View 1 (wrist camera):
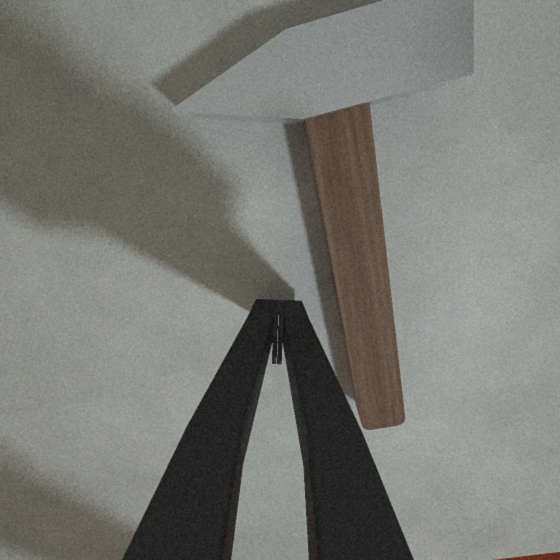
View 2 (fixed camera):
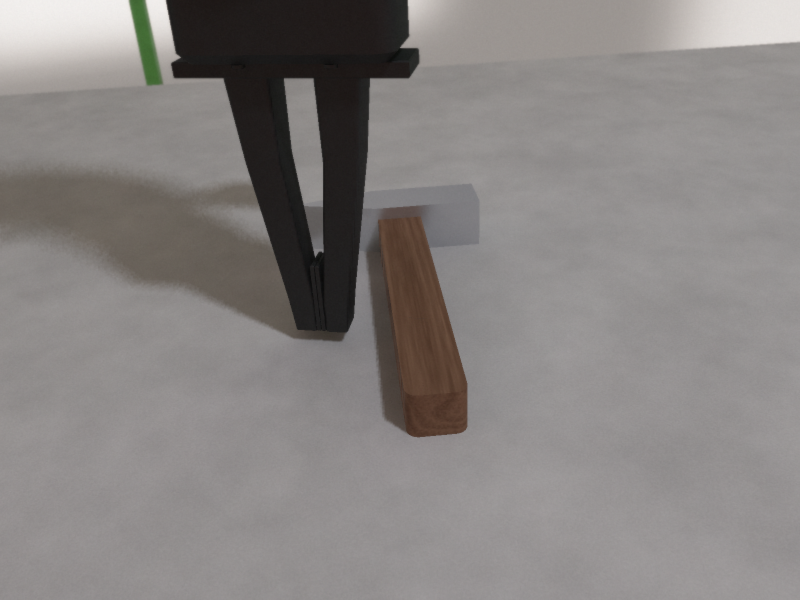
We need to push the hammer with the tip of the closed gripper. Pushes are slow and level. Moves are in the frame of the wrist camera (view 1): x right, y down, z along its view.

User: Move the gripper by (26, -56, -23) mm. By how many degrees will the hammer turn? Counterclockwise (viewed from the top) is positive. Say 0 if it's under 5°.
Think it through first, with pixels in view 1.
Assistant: The push goes from (278, 312) to (339, 184).
In view 1, it goes mostly up.
The center of mass is at (340, 97).
The push's line passes right of the center of mass.
Pushing up, right of the center of mass, turns it counterclockwise.
Answer: 28
